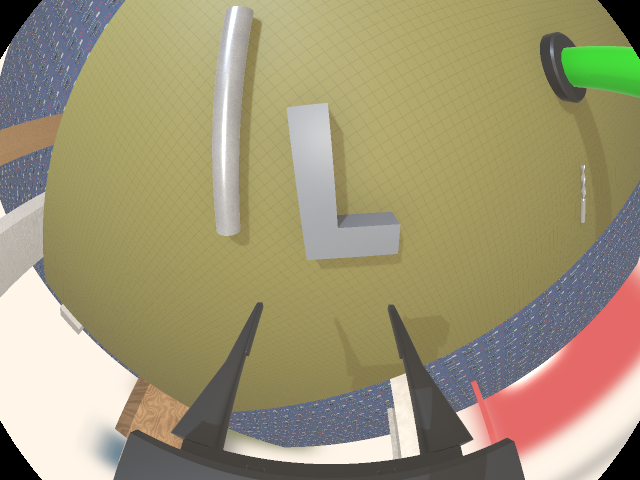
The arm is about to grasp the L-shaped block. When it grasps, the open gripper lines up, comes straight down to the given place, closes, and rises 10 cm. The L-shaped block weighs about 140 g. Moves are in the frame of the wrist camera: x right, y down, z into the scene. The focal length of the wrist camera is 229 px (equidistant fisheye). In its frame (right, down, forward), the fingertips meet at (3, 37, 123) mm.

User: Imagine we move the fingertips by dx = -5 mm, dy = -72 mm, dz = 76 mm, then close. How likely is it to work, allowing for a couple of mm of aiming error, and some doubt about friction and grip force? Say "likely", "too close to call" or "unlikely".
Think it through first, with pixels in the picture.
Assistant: Open fingertips: (277, 200) and (357, 201)
Their height above the table: 7 mm
Way in: clear.
The fingers overlap it by 21 mm from their tips.
Width at the pads: 29 mm
Once gripped, the pads press on it about 5° from head-on.
Weight: about 140 g
Center of mass: (332, 199), 13 mm horizontally from the middle of where it's gripped
The pads can hold that.
Answer: likely

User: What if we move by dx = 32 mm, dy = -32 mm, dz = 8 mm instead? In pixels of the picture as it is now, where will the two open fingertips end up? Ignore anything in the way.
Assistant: (319, 248) and (433, 249)

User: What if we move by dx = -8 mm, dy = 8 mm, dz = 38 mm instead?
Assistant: (265, 299) and (362, 302)
